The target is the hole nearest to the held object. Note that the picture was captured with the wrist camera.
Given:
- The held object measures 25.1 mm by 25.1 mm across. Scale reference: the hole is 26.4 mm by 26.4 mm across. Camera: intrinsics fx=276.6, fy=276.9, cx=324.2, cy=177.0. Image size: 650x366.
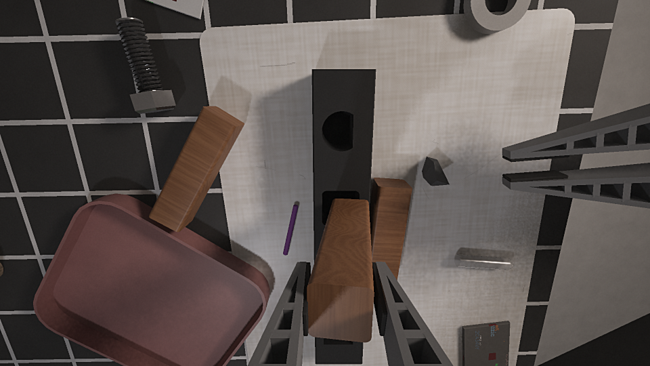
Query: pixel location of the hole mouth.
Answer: (340, 208)
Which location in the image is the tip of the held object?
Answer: (350, 215)
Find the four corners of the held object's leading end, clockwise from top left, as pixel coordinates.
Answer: (332, 198), (368, 199), (367, 233), (332, 231)
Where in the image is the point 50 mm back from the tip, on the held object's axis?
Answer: (346, 253)
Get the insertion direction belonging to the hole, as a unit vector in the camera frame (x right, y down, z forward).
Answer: [0.00, -0.27, 0.96]
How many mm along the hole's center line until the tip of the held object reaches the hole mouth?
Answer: 3 mm
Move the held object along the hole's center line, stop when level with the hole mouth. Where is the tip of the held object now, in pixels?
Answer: (349, 214)
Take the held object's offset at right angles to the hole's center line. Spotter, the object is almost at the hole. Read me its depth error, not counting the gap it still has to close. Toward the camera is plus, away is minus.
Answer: -6 mm
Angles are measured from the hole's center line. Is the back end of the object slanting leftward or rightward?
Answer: It slants leftward.
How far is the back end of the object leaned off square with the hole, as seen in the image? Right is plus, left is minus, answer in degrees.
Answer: -7°
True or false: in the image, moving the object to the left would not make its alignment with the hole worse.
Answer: True
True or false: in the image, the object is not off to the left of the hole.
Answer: True
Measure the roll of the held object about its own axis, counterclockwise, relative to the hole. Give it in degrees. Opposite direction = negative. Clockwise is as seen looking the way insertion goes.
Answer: 0
